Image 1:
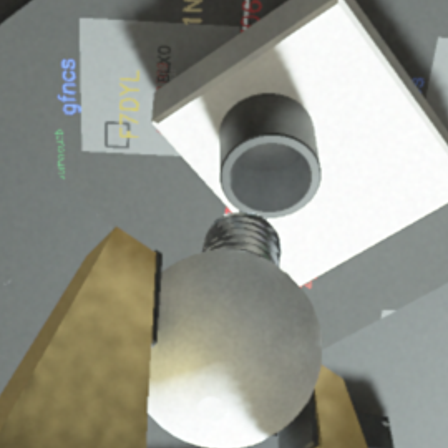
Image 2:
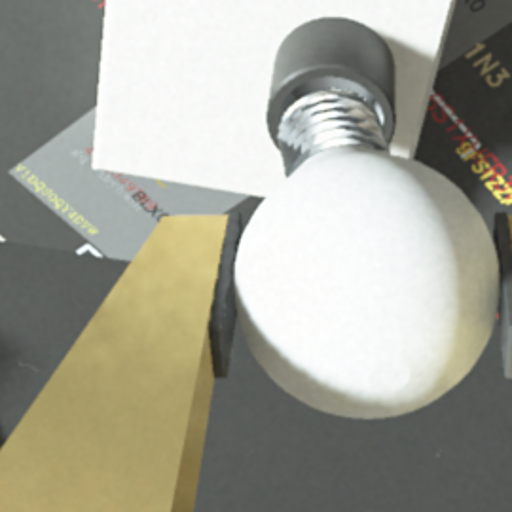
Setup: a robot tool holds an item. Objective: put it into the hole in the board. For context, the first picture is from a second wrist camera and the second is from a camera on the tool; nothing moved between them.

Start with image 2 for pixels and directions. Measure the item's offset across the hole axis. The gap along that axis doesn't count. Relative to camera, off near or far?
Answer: Near

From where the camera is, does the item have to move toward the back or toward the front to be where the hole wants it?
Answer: back

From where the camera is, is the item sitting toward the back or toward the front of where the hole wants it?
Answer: front

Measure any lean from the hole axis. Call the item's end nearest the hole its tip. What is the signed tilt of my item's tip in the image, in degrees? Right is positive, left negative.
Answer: -10°
